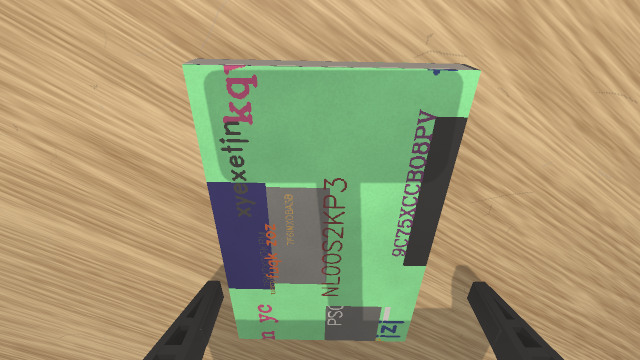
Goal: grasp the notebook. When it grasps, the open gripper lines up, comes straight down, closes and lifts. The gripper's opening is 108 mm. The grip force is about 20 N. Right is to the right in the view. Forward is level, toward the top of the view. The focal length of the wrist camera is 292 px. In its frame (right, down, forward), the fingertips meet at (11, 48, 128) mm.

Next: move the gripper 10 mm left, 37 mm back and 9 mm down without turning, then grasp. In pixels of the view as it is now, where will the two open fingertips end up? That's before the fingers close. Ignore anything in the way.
(220, 321) and (424, 322)

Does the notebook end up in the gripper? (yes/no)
yes

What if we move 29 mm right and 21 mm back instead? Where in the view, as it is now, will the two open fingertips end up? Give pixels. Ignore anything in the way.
(291, 318) and (520, 319)

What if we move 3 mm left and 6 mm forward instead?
(213, 278) and (467, 279)
